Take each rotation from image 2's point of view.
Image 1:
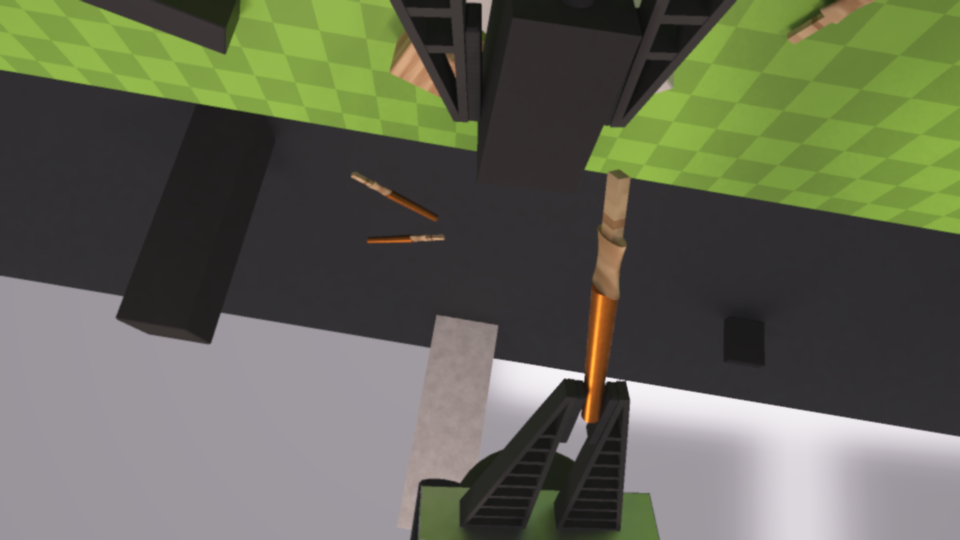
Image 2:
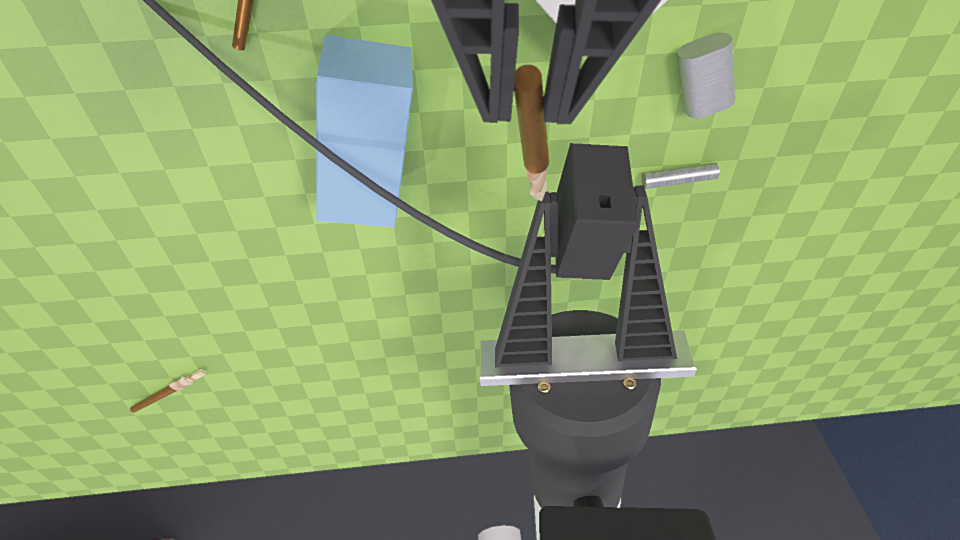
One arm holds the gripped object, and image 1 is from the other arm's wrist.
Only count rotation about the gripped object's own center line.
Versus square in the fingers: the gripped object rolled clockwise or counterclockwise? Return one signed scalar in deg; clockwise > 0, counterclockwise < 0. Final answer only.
19

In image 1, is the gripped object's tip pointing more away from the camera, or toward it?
Toward
